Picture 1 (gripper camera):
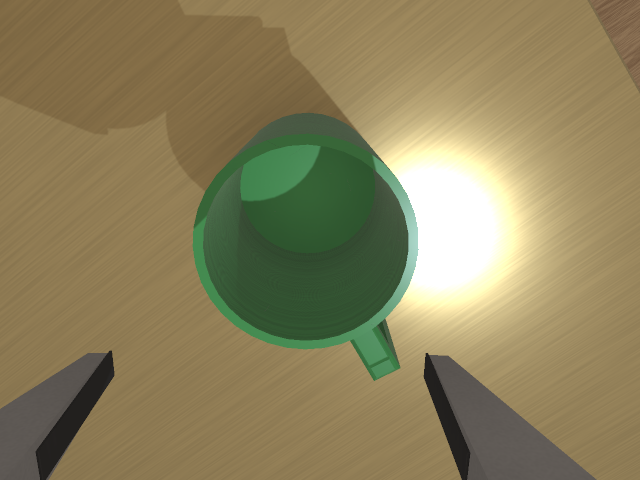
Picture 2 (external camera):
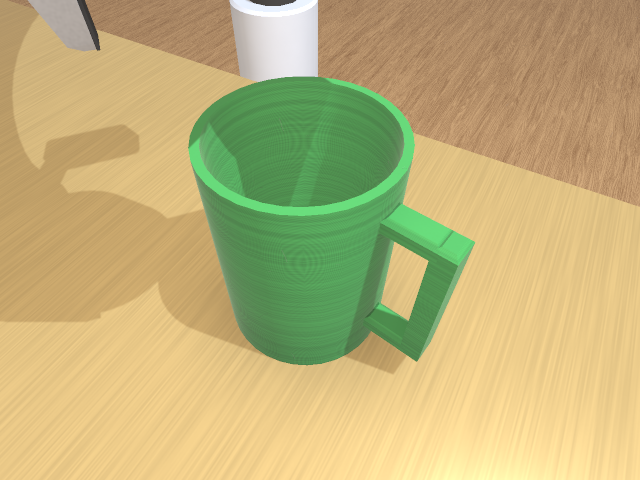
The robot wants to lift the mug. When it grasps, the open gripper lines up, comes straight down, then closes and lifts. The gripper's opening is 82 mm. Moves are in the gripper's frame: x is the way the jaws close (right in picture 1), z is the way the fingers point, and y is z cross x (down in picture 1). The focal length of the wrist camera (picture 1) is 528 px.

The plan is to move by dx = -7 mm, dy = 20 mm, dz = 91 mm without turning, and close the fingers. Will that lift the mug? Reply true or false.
false

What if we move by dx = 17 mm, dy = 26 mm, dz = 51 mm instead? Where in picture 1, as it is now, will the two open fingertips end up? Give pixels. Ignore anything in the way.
(215, 353) and (436, 355)
